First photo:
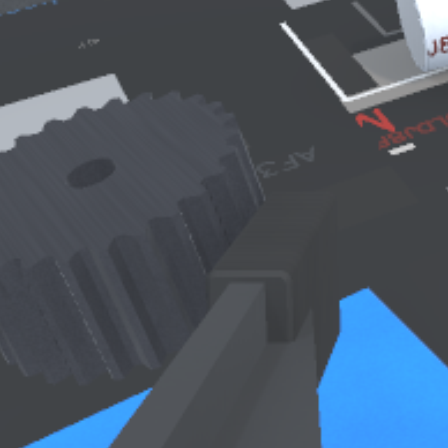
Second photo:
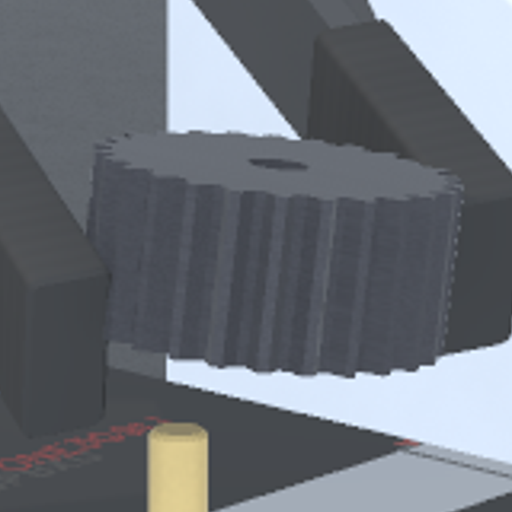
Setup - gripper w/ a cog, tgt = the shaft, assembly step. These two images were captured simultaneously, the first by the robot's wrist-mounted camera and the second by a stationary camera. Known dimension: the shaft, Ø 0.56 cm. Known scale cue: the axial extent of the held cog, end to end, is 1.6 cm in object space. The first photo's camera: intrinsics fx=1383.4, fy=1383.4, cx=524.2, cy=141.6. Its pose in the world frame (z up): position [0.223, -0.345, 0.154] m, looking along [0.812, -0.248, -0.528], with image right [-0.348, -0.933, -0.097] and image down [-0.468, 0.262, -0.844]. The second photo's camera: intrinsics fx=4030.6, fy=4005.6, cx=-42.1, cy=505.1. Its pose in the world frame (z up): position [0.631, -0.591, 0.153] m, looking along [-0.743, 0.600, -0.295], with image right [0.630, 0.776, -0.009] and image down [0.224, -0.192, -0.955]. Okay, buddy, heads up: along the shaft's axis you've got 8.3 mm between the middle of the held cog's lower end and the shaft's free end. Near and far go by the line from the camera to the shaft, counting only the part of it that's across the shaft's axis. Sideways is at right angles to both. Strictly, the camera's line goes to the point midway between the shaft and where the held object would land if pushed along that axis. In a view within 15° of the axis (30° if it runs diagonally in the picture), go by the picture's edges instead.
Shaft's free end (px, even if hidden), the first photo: (225, 329)
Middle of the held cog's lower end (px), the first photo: (141, 283)
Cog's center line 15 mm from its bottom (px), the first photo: (95, 181)
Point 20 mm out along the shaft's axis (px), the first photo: (188, 194)
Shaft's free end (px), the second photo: (178, 429)
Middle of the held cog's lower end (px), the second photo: (259, 334)
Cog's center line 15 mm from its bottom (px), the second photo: (276, 177)
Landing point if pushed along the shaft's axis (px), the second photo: (258, 418)
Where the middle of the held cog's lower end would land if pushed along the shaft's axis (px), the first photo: (157, 337)
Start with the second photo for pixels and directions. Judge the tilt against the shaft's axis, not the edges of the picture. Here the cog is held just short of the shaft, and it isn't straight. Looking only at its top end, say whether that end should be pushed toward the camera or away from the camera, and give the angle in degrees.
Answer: Toward the camera, 3°
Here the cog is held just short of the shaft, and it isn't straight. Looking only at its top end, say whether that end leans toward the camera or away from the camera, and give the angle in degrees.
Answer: Away from the camera, 3°
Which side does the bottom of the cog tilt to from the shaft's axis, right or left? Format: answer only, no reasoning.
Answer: Left
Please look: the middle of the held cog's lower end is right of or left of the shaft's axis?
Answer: Right
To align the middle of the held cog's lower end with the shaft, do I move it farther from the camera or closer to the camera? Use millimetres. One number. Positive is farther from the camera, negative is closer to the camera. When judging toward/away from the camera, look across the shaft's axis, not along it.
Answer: -3.7
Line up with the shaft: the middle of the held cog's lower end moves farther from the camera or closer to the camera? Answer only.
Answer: Closer
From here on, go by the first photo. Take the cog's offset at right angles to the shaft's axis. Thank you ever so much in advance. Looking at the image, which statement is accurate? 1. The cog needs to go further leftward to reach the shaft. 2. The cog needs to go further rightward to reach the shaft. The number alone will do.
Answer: 2
